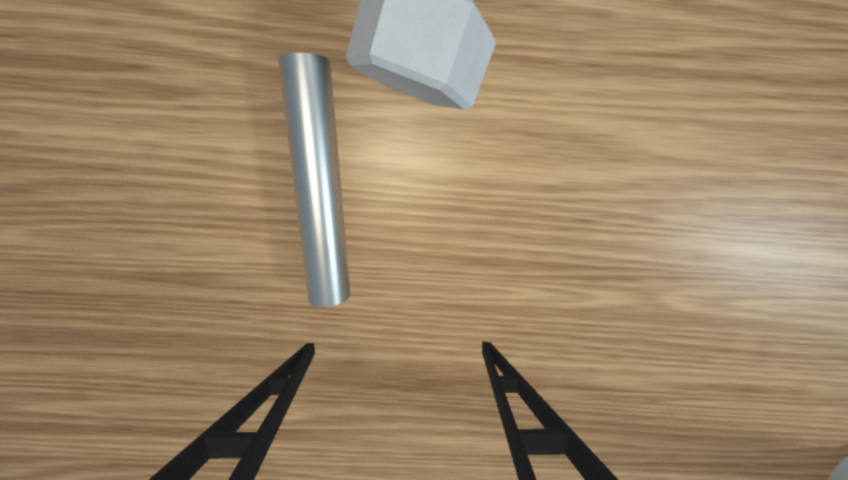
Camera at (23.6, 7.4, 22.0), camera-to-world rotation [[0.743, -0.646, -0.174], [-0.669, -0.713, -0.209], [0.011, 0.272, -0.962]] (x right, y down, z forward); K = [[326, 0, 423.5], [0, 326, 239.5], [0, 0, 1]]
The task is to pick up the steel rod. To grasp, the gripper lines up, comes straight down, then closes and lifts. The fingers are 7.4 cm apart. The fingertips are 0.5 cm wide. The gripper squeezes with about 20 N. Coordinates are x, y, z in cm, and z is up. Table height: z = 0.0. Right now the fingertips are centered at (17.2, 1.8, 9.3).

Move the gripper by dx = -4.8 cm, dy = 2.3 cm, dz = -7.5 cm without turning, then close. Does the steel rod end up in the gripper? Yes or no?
No

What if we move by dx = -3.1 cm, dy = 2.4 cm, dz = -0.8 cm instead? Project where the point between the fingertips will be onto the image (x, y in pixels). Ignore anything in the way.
(315, 342)

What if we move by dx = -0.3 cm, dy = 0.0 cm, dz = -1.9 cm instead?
(396, 328)

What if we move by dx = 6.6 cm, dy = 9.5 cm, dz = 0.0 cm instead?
(349, 59)

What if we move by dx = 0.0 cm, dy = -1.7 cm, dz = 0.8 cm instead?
(424, 383)
